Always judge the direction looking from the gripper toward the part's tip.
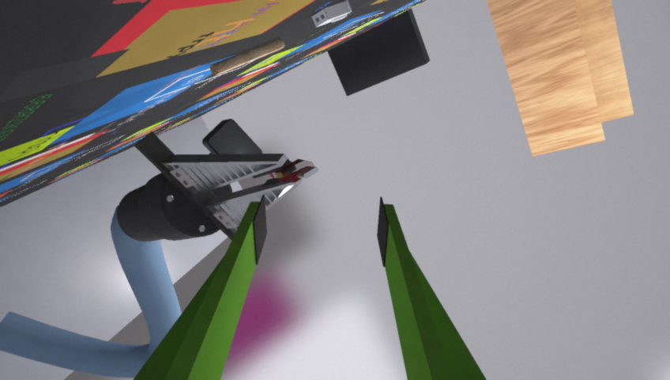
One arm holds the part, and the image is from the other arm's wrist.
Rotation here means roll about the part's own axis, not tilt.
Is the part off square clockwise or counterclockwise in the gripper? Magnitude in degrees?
counterclockwise, 14°
